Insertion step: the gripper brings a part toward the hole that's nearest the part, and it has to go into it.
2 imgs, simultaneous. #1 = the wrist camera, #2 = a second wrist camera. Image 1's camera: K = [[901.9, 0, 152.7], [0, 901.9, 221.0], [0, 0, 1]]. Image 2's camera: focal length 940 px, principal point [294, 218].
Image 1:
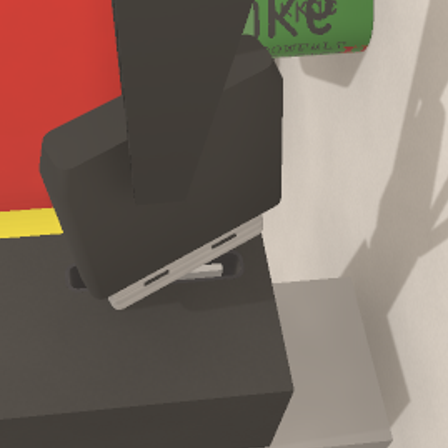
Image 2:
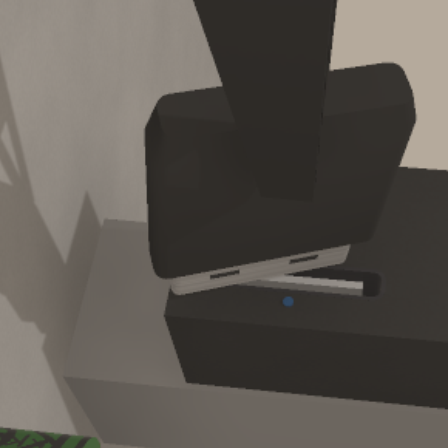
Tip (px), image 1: [186, 262]
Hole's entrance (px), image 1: [155, 270]
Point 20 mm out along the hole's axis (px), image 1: [158, 218]
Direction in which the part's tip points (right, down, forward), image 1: [0.11, 0.51, 0.85]
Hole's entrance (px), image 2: [291, 277]
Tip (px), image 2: [259, 268]
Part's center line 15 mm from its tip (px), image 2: [265, 229]
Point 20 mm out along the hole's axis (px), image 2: [288, 223]
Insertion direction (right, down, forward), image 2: [0.03, 0.53, 0.85]
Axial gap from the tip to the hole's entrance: 2 mm
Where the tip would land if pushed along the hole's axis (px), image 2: [259, 274]
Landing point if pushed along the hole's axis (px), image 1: [185, 268]

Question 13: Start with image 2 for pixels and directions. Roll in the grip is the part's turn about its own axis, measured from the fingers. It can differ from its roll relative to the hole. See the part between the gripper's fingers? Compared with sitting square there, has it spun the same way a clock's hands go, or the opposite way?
It has spun the opposite way to a clock's hands, by 22°.

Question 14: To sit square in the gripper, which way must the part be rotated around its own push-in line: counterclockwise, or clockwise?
It must be rotated clockwise, by 22 degrees.

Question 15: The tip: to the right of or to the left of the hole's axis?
Left

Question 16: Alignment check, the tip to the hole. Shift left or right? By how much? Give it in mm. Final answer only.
6 mm right

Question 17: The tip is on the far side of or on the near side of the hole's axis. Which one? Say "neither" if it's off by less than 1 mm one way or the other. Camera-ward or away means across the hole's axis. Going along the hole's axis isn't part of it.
Far side

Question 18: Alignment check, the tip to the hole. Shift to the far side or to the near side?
Near side

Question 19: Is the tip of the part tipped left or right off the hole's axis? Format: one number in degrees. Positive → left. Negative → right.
8

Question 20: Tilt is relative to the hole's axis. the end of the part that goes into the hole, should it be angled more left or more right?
right

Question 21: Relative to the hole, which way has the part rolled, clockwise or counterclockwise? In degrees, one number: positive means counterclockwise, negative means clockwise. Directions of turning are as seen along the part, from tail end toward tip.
22

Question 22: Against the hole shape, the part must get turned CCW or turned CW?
CW

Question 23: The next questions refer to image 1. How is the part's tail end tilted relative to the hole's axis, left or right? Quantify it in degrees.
8 degrees left

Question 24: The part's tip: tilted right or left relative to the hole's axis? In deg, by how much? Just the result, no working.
8 degrees right
